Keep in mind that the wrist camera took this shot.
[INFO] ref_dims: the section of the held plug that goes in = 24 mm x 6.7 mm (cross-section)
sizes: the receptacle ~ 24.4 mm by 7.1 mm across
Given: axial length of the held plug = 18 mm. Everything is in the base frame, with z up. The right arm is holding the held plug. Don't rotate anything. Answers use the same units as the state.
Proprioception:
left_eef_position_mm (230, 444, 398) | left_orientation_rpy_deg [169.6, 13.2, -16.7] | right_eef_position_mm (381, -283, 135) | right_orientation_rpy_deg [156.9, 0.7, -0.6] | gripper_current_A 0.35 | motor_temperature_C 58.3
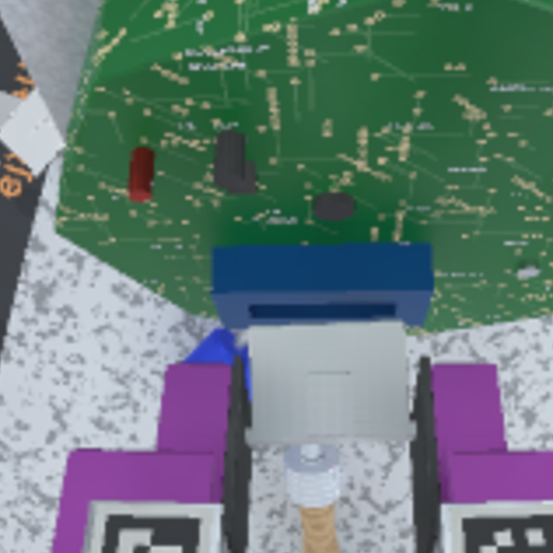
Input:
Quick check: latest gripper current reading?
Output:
0.35 A
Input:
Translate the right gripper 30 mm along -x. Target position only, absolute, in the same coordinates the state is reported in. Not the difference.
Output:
(351, -283, 135)
